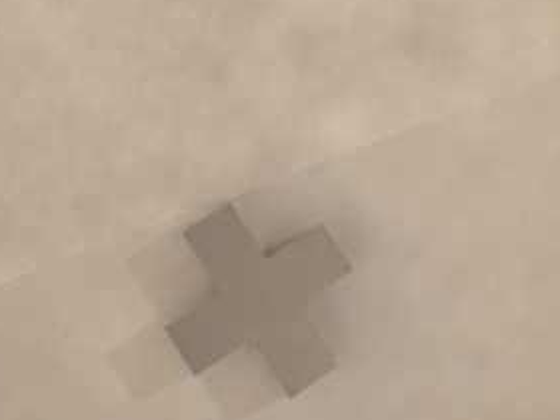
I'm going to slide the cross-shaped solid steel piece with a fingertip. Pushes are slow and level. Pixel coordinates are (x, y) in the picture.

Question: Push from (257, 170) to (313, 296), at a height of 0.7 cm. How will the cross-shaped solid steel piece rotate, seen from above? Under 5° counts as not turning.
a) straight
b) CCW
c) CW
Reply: c
